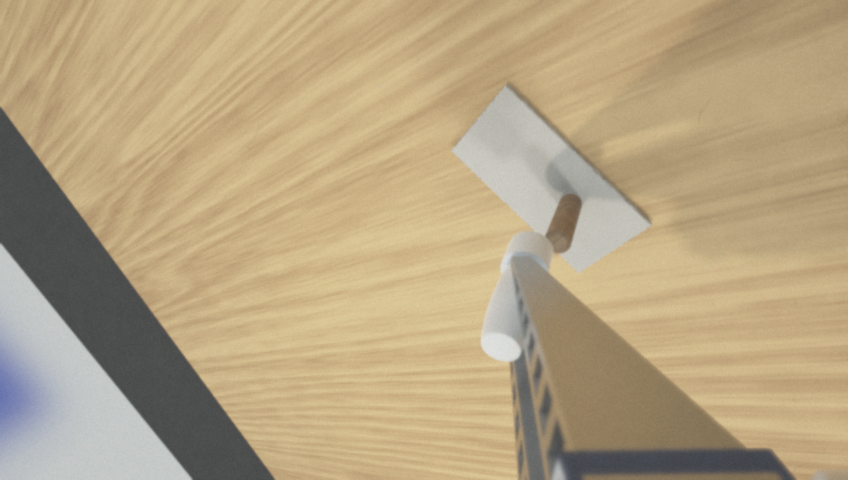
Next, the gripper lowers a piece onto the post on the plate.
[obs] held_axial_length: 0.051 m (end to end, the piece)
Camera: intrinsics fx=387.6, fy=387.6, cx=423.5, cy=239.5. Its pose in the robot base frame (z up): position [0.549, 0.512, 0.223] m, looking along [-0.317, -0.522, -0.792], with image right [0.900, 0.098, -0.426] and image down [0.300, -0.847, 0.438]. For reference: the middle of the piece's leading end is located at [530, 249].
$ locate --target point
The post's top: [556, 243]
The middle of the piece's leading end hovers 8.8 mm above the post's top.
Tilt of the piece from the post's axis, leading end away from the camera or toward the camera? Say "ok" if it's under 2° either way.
toward

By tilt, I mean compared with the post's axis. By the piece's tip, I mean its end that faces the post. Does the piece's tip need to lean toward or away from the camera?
It needs to lean away from the camera.

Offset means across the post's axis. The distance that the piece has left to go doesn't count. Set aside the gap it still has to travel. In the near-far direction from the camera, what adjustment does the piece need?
Move it nearer the camera.

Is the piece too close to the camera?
No.

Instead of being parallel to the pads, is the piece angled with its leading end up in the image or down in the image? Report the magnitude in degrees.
up, 6°

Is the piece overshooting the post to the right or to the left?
left

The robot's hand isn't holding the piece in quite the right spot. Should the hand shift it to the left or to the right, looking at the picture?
It should shift it to the right.

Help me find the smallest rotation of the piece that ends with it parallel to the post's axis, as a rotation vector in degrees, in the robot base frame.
[-6, -3, 0]

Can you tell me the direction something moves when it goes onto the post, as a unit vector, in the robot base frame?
[0.00, 0.00, -1.00]

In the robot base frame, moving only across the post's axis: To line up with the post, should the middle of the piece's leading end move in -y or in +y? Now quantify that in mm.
+y, 1.1 mm

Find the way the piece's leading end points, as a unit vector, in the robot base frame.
[-0.06, 0.10, -0.99]
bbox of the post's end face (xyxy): [546, 234, 567, 252]
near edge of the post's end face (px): [560, 235]
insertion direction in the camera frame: [0.43, -0.44, 0.79]
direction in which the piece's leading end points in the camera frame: [0.38, -0.54, 0.75]
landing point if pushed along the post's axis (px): [535, 239]
